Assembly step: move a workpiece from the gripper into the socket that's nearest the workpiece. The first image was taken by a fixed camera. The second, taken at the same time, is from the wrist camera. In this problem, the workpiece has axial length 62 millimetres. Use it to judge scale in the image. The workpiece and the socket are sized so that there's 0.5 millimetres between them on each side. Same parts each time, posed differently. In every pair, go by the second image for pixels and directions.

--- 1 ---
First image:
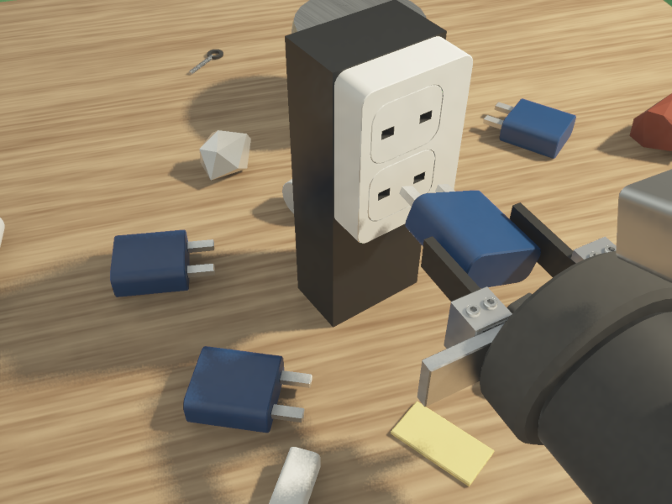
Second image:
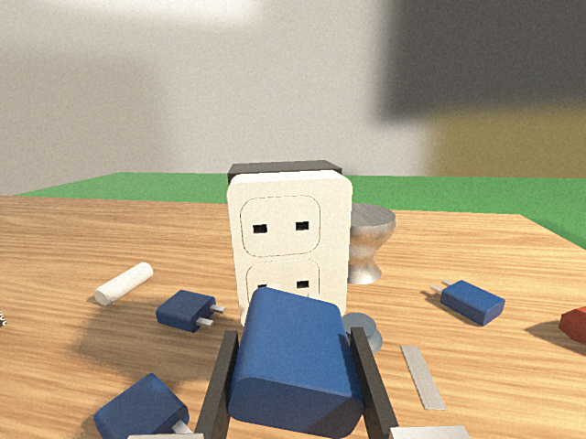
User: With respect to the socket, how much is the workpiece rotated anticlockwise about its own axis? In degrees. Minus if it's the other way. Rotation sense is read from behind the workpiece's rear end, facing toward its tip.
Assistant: -18
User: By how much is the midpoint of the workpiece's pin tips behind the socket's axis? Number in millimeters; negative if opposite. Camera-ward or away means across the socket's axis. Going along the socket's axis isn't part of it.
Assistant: -3.7
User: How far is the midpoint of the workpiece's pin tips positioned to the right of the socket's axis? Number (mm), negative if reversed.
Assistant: 4.5
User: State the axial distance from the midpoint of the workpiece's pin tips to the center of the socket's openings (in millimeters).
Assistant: 11.0 mm

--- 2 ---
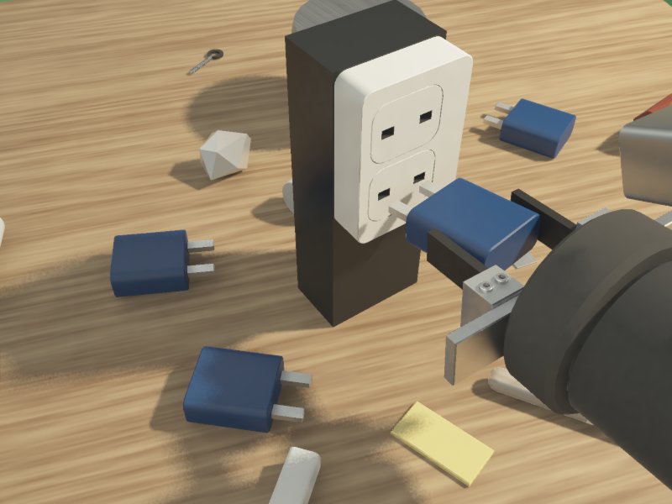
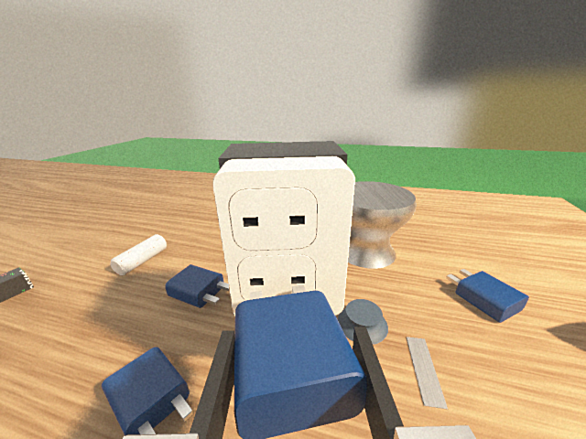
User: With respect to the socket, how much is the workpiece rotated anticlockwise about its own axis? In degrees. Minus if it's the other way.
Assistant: 0
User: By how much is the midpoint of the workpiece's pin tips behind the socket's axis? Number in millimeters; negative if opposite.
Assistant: 2.5
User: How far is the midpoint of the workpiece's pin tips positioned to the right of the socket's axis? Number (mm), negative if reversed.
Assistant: -0.1
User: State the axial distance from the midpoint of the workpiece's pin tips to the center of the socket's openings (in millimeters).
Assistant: 5.2 mm
